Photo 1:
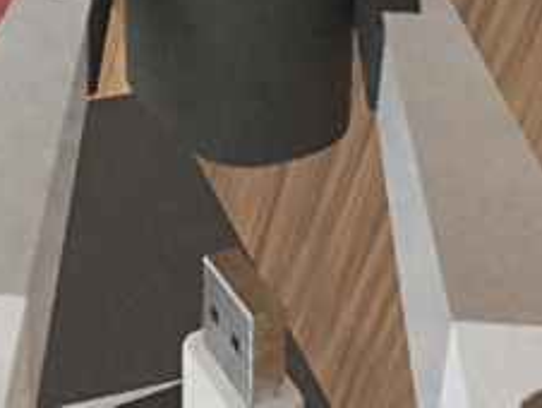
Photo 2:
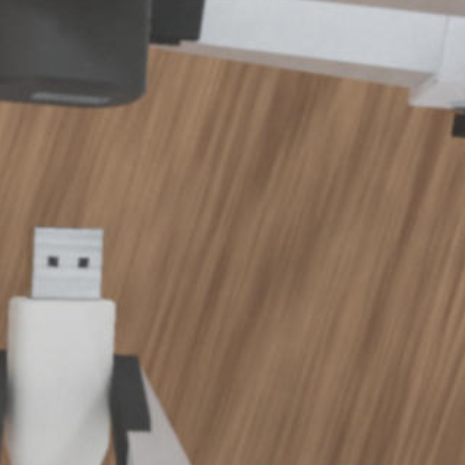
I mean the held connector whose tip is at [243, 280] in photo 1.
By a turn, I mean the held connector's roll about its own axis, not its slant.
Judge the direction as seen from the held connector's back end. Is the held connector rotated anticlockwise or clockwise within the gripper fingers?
Clockwise
